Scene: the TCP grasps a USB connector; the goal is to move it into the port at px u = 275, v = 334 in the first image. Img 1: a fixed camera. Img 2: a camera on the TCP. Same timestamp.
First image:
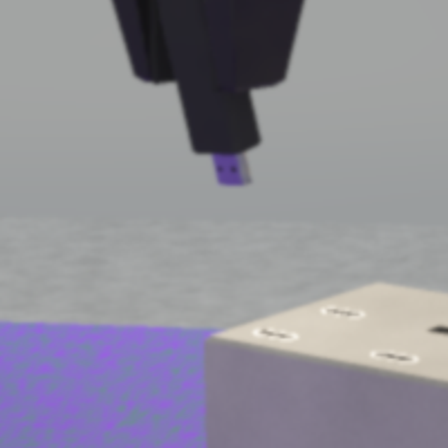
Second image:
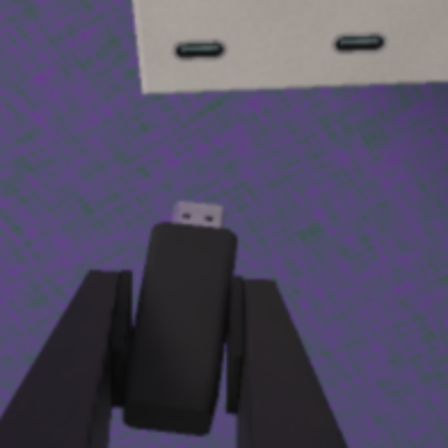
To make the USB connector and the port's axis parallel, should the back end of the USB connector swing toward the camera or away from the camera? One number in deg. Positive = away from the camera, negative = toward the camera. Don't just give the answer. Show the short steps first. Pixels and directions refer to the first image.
If it were straight, the USB connector would be seen about 80° from end-on
It's seen about 75° from end-on
Its back end leans 80 - 75 = 5° toward the camera, so its tip points away from the camera
Answer: 5
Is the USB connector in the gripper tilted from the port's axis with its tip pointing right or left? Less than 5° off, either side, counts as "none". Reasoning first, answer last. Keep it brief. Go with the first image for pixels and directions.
Tip at (235, 183)
30 mm back along its center line: (199, 29)
If it were straight, that would be at (232, 23)
The difference has a component of 32.8 px left
At about 5.45 px/mm, that's 32.8 / 5.45 = 6.0 mm
Its back end leans asin(6.0 / 30) = 12° that way, so its tip points right
Answer: right
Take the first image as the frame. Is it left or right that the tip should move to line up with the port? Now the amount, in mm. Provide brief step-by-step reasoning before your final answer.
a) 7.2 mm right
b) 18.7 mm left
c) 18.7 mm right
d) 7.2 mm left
Tip at (235, 183), port at (275, 334)
Gap along the axis ≈ 31.7 mm
Pushed straight in, it lands at (238, 347)
Its miss has a component of 37.1 px left
Scale that way ≈ 5.18 px/mm
Offset = 37.1 / 5.18 = 7.2 mm
Answer: a
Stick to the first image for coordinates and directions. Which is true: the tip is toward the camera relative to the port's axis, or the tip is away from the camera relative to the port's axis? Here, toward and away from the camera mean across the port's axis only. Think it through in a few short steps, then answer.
The first image: tip at (235, 183), port at (275, 334)
The second image: tip at (199, 207), port at (199, 50)
Let g be the gap along the axis, d the offset away from the first image's camera, and s the offset to the right in the first image
s ≈ -7.2 mm
In the first image it looks 28.4 mm out along the axis: 0.97 g + 0.25 d = 28.4
In the second image it looks 24.7 mm out along the axis: 0.45 g - 0.62 d - 0.64 s = 24.7
Solving: g = 31.7 mm, d = -9.4 mm
Answer: toward
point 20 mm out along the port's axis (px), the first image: (274, 234)
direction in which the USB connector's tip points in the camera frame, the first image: [0.23, 0.93, 0.29]
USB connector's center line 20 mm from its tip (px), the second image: (184, 304)
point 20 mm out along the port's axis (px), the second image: (196, 107)
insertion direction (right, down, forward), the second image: [0.03, -0.66, 0.75]
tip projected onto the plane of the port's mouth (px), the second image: (204, 108)
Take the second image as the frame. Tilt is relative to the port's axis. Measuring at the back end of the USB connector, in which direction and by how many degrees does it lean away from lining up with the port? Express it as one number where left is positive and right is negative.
+4°
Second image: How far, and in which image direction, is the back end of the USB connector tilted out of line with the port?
4° to the left
